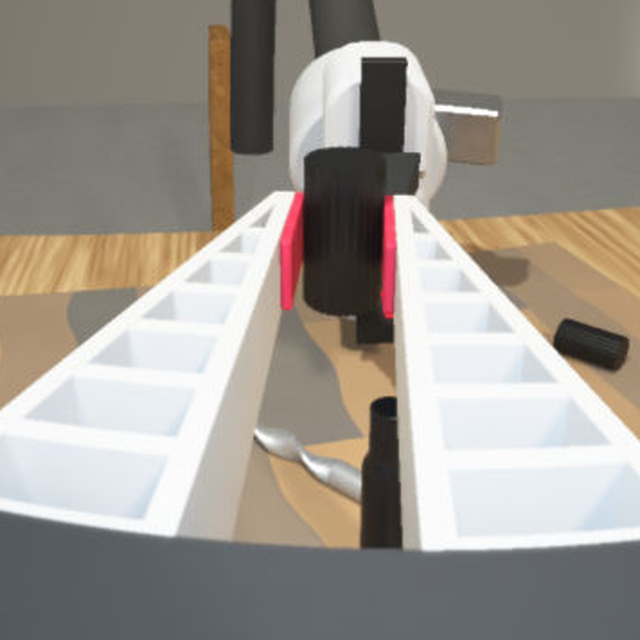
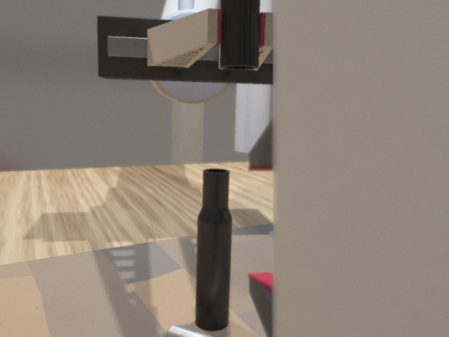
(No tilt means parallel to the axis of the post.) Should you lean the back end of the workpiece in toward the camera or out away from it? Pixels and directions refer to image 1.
away
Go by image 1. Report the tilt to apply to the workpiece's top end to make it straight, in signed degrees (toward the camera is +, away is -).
-3.4°
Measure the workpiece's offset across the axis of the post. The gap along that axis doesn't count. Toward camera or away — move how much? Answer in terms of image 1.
19.4 mm away from the camera.
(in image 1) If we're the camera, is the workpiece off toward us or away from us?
toward us
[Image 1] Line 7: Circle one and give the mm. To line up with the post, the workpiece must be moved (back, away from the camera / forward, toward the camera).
Back, away from the camera, 19.4 mm
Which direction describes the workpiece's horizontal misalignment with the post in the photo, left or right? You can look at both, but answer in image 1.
Left
